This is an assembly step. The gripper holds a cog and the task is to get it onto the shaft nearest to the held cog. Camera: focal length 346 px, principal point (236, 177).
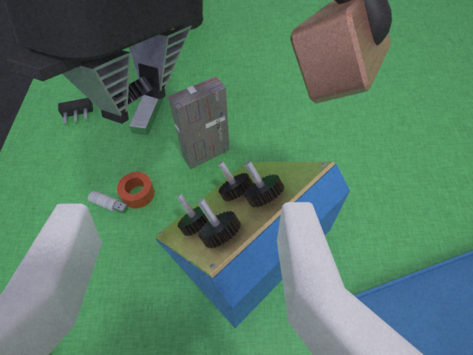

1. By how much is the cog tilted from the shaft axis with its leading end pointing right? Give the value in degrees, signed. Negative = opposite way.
0
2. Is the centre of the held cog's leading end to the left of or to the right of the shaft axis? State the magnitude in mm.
0 mm
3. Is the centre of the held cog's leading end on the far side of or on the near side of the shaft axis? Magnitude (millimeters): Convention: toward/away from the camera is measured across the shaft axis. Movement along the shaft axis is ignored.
Can't tell exactly from this view: probably between 9 mm to the near side and 2 mm to the far side. I'd look again from closer, or from another side.
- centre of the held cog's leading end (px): (133, 101)
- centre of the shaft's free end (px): (200, 200)
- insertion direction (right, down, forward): [0.50, 0.81, 0.31]
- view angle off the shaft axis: 72 deg
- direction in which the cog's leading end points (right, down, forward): [0.50, 0.81, 0.31]
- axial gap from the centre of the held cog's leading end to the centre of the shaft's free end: 82 mm
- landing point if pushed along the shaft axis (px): (200, 200)
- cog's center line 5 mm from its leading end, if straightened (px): (128, 94)
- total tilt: 0 deg
